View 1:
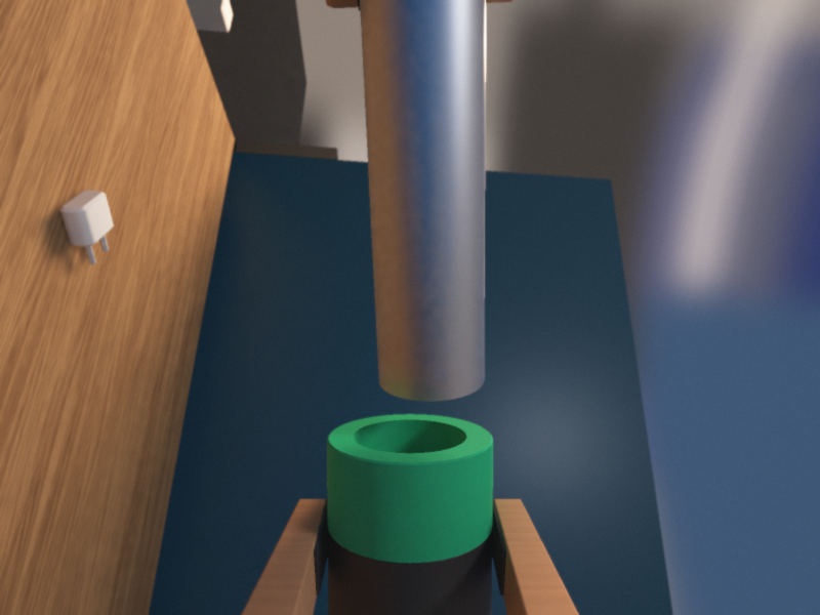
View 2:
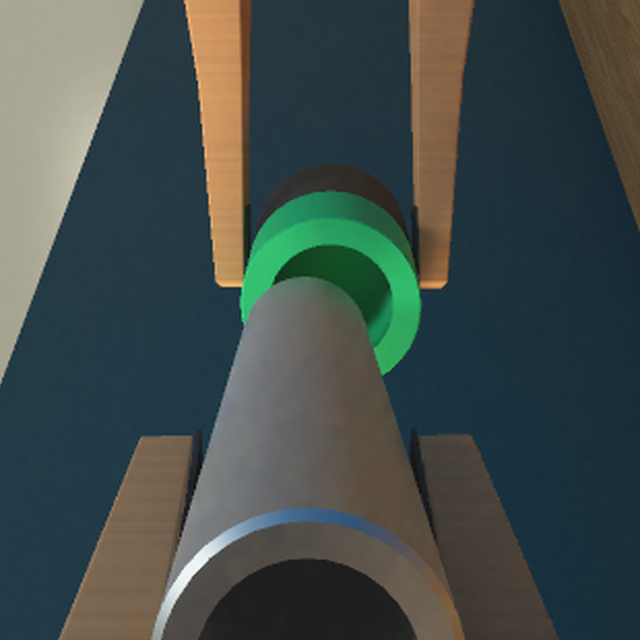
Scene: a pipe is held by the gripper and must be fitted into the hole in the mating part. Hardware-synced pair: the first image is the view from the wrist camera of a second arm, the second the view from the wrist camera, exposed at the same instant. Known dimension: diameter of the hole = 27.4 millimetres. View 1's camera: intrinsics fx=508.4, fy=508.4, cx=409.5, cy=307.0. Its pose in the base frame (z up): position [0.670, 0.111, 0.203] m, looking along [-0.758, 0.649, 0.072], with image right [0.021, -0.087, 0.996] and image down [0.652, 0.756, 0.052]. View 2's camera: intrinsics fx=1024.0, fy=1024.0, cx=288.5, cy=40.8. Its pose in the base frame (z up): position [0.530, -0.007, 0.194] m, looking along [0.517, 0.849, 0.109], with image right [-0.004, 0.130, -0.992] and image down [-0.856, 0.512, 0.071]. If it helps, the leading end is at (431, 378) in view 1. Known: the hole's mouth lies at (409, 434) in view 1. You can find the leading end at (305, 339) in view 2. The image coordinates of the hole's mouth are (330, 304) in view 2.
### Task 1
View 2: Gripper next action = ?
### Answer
Tilt the pipe's rear end 12° away from the camera, pivoting on its leading end. Move the pipe 5.1 mm right and 2.5 mm toward the camera. Then slide it straight in.
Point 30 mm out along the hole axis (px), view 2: (330, 364)
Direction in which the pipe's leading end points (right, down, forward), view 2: [0.01, 0.09, 1.00]
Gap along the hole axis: 13.3 mm
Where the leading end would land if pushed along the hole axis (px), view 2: (307, 314)
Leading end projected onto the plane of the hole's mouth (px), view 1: (431, 431)
